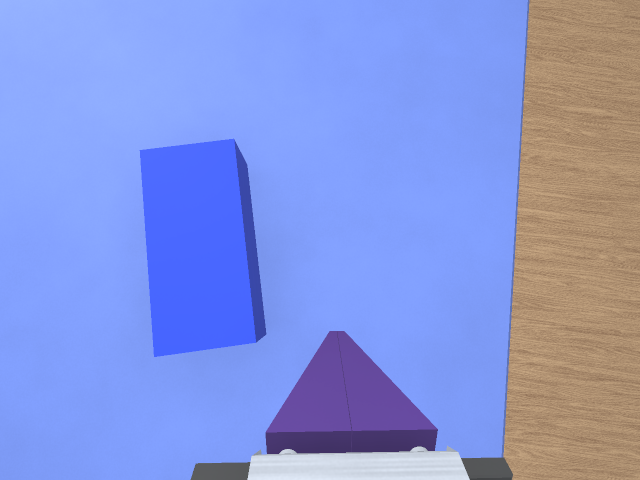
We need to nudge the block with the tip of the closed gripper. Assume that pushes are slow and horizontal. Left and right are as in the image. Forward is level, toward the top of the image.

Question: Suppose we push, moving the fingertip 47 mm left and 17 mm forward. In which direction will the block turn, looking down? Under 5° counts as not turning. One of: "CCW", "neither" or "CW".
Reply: CW
